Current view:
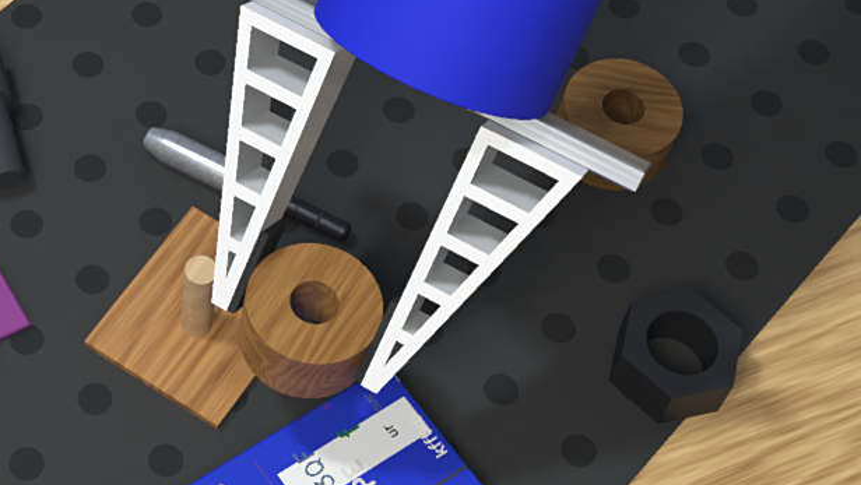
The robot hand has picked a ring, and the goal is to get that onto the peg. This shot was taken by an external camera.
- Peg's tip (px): (201, 269)
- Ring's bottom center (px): (305, 338)
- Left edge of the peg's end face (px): (184, 267)
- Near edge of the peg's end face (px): (199, 284)
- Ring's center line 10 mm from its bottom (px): (309, 320)
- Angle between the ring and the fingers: 37.8°
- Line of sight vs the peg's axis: 29.3°
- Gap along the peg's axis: 6.8 mm
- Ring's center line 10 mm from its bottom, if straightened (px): (308, 321)
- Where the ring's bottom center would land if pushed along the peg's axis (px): (302, 349)

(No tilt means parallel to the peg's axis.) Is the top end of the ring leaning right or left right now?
Right

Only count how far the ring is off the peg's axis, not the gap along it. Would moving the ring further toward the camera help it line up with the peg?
No

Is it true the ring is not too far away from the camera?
Yes
